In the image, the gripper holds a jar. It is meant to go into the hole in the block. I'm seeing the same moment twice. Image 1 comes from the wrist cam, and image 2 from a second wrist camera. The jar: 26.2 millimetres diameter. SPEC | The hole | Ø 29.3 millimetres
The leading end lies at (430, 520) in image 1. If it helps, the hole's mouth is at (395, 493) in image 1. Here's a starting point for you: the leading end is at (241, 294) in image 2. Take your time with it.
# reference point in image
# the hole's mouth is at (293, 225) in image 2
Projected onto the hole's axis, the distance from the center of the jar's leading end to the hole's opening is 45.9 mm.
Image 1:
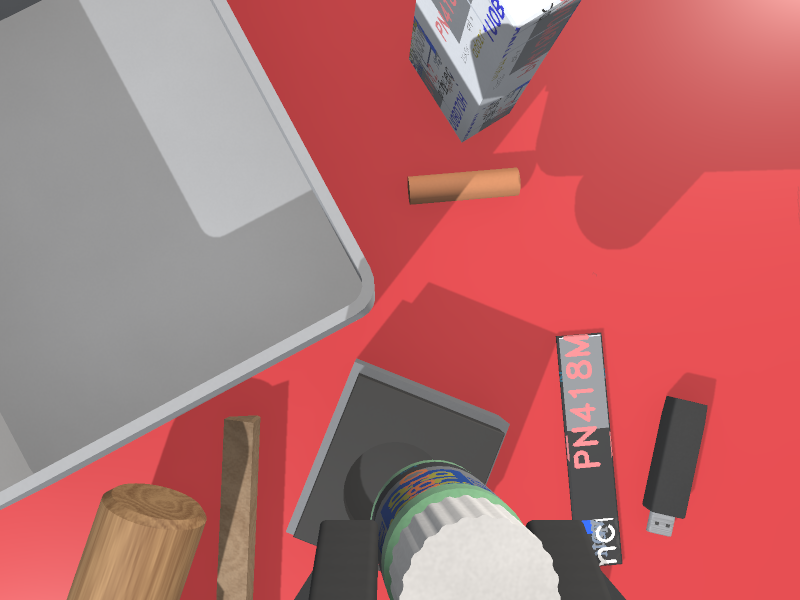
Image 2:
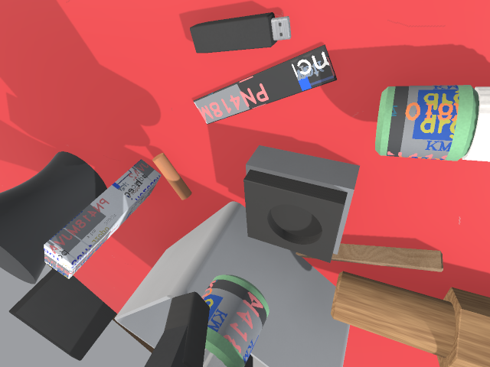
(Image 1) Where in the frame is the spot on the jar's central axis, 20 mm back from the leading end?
(450, 551)
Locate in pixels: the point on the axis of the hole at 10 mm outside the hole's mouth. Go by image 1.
(396, 503)
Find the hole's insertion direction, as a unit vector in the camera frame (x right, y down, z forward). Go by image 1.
[-0.04, 0.03, 1.00]
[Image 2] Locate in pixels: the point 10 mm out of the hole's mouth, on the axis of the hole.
(287, 239)
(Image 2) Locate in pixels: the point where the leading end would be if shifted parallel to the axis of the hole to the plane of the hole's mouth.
(278, 216)
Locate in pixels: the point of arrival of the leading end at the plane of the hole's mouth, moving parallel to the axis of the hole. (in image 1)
(416, 470)
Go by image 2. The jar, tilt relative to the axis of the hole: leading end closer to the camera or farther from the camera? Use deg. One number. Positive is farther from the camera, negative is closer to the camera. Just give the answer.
4
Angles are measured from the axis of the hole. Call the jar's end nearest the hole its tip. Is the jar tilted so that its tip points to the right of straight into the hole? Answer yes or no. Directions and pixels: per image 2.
yes
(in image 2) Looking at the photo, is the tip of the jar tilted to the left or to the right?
To the right.
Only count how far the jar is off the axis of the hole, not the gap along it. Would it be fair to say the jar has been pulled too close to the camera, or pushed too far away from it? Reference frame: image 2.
pulled
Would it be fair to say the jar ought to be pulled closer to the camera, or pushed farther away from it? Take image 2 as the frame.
pushed
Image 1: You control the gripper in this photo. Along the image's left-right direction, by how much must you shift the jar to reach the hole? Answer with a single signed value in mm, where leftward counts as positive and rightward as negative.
+6 mm
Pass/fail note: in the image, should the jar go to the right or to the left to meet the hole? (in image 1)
To the left
